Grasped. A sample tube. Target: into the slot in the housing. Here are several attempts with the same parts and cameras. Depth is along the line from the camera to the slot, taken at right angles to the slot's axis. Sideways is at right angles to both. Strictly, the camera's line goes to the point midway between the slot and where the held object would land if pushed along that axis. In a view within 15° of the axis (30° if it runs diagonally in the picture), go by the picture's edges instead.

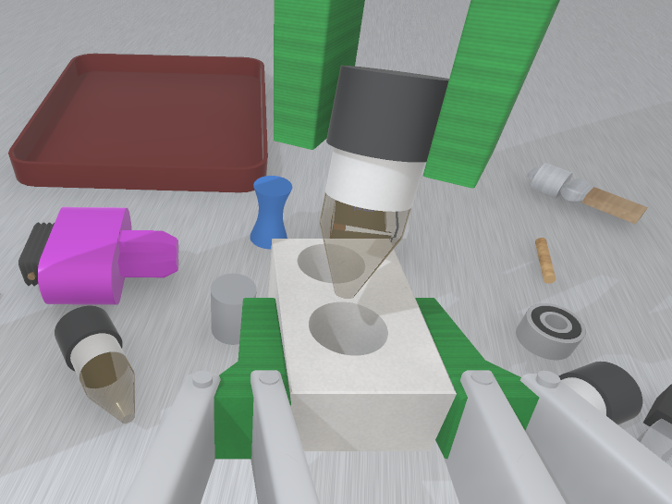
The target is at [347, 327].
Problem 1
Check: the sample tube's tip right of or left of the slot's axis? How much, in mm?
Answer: 2.5 mm left
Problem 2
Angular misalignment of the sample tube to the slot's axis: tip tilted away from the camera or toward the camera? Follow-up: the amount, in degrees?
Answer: 14° toward
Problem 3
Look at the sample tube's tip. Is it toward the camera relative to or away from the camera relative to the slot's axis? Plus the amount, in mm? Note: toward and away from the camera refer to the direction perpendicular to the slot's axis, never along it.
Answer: 0.6 mm away
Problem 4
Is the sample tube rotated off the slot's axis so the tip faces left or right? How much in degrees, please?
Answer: 2° left
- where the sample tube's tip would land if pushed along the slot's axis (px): [338, 323]

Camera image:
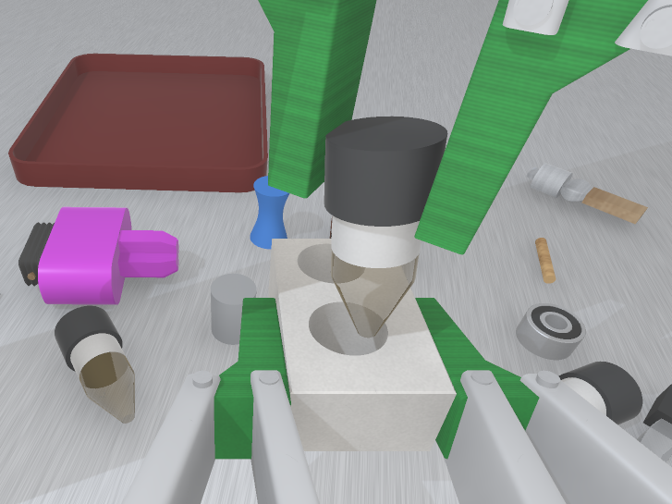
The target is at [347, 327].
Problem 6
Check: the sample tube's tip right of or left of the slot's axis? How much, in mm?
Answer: 5.0 mm right
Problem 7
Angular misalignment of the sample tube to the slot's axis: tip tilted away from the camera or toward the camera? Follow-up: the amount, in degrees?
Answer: 4° toward
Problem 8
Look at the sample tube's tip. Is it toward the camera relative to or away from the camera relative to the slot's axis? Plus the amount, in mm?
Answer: 0.7 mm toward
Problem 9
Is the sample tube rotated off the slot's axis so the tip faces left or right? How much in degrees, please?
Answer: 7° right
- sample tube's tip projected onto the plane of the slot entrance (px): [366, 333]

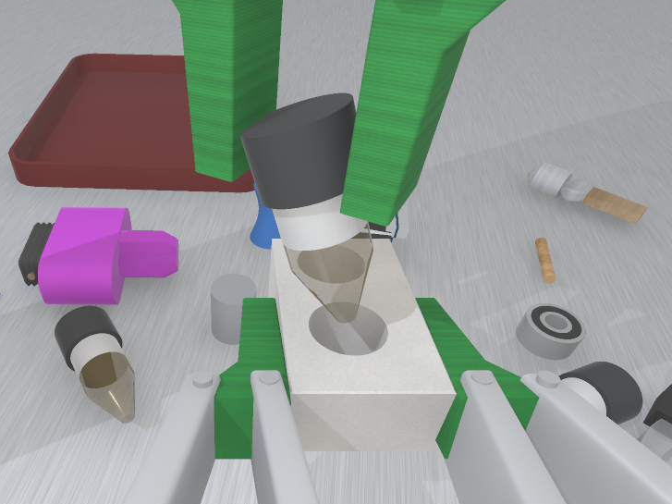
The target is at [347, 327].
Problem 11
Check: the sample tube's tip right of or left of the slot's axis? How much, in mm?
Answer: 0.9 mm left
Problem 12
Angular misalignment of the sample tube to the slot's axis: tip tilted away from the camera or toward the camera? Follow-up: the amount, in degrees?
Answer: 4° toward
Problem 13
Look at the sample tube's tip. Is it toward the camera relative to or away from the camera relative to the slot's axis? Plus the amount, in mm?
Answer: 3.1 mm toward
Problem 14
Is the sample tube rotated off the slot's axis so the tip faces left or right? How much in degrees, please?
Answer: 21° right
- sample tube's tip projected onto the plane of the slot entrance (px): [342, 334]

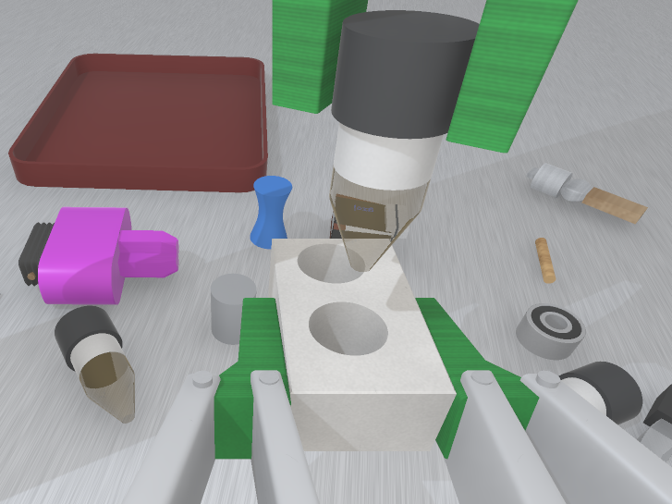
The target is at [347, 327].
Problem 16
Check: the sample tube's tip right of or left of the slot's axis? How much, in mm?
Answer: 0.0 mm
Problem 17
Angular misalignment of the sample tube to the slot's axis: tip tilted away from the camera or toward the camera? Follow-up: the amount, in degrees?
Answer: 0°
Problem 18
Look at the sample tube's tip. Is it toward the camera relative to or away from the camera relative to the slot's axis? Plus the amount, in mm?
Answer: 0.0 mm
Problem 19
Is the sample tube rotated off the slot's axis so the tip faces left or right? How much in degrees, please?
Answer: 0°
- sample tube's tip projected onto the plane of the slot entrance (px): [347, 327]

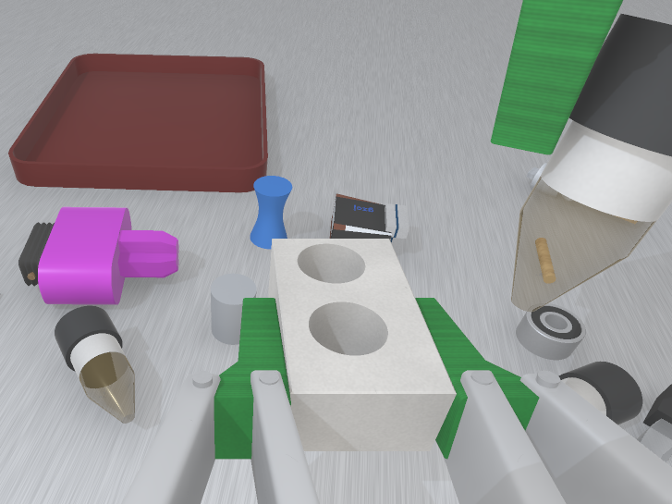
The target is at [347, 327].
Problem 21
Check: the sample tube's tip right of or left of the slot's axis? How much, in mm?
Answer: 34.1 mm right
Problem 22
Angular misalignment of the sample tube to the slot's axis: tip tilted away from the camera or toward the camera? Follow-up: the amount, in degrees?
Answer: 9° toward
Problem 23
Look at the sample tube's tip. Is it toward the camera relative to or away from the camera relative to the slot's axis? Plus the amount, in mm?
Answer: 1.5 mm toward
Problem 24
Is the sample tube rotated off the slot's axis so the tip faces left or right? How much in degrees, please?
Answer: 8° left
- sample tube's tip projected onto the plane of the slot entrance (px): [486, 377]

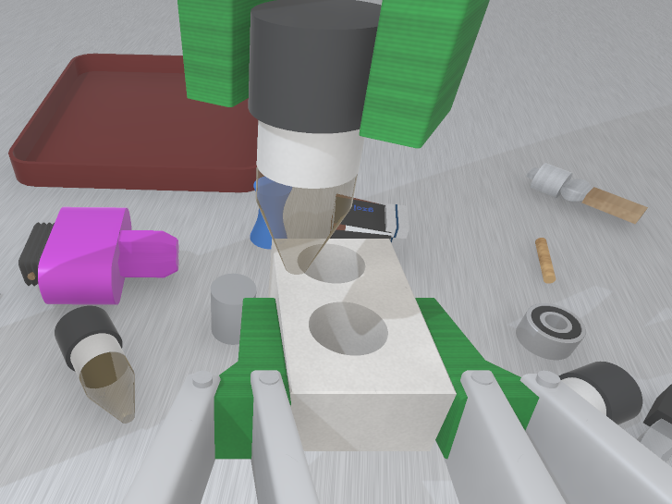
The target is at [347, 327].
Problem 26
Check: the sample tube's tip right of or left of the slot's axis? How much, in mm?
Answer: 14.4 mm left
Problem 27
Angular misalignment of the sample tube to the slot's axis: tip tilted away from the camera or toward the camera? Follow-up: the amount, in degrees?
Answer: 0°
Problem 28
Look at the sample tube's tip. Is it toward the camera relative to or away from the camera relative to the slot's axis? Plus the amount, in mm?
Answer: 8.3 mm toward
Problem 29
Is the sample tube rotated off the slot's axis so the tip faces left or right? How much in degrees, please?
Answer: 0°
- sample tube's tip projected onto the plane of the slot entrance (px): [288, 339]

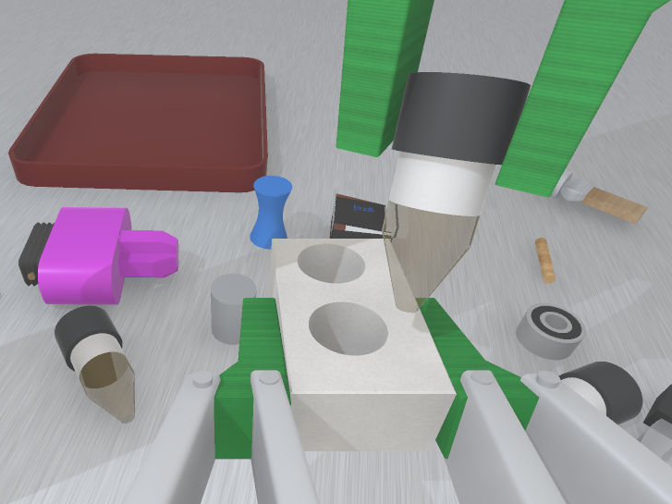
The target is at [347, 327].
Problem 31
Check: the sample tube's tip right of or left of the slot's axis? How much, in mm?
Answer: 12.5 mm right
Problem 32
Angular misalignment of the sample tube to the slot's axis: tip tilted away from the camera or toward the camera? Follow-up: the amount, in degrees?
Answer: 21° toward
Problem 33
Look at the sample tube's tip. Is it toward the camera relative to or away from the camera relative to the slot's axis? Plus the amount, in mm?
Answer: 0.1 mm toward
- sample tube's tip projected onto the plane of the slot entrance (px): [396, 339]

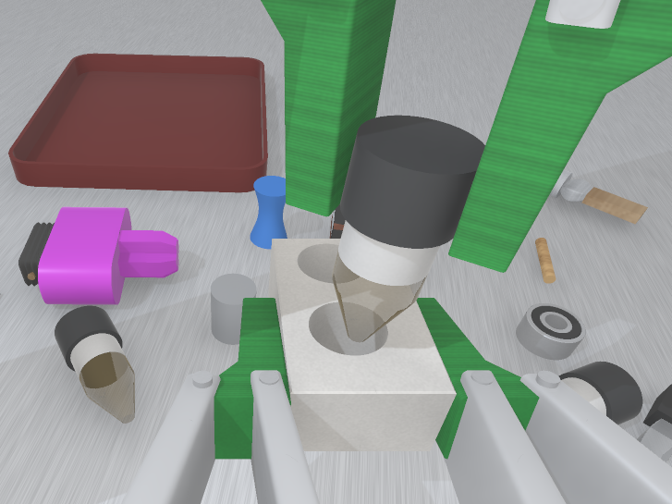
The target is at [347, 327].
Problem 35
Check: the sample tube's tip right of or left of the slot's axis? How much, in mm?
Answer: 2.6 mm right
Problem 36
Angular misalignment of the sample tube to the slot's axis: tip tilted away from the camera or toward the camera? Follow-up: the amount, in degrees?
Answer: 1° away
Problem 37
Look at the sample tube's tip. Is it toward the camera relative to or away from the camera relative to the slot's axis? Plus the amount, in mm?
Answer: 5.4 mm toward
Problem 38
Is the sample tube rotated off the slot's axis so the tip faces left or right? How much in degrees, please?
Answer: 4° left
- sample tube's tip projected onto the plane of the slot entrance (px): [355, 343]
